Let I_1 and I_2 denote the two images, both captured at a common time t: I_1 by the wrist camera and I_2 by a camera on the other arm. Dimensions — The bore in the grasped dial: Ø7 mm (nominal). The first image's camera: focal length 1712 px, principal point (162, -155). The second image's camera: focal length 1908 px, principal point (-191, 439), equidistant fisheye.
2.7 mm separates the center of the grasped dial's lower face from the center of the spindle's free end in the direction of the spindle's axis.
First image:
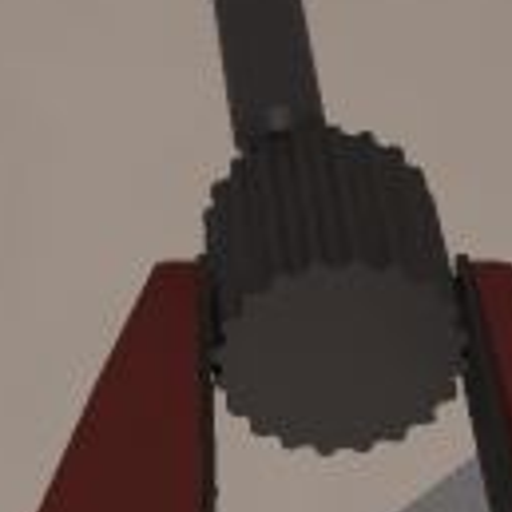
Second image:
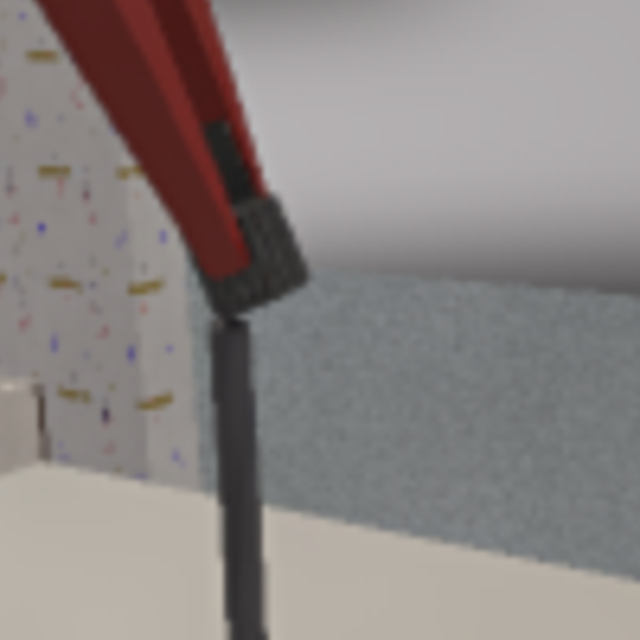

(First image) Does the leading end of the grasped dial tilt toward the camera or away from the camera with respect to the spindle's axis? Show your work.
If it were straight, the grasped dial would be seen about 58° from end-on
It's seen about 40° from end-on
Its back end leans 58 - 40 = 18° toward the camera, so its leading end points away from the camera
Final answer: away
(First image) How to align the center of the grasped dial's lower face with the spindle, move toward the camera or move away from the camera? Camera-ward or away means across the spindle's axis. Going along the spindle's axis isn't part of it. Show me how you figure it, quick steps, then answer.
The first image: leading end at (318, 219), spindle at (282, 148)
The second image: leading end at (262, 297), spindle at (228, 318)
Let g be the gap along the axis, d the offset away from the first image's camera, and s the offset to the right in the first image
s ≈ 1.7 mm
In the first image it looks 5.3 mm out along the axis: 0.83 g + 0.56 d = 5.3
In the second image it looks 5.6 mm across the axis (right is positive): 1.0 d + 0.1 s = 5.6
Solving: g = 2.7 mm, d = 5.4 mm
Final answer: toward
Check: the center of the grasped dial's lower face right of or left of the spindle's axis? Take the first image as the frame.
right
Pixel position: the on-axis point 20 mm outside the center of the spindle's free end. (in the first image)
(328, 417)
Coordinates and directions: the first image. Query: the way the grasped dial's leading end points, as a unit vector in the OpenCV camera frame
[-0.02, -0.45, 0.89]
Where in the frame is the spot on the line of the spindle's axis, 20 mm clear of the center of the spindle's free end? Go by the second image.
(218, 189)
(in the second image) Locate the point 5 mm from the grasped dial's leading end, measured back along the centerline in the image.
(250, 267)
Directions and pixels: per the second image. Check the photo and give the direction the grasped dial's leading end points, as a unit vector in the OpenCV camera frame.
[0.42, 0.90, 0.13]
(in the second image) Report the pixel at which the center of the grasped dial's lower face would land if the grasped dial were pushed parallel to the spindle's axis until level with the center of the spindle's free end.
(264, 314)
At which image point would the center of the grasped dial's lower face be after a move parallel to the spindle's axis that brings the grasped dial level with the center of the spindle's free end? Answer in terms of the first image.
(313, 186)
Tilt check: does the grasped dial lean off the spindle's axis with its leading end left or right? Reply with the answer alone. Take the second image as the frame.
right
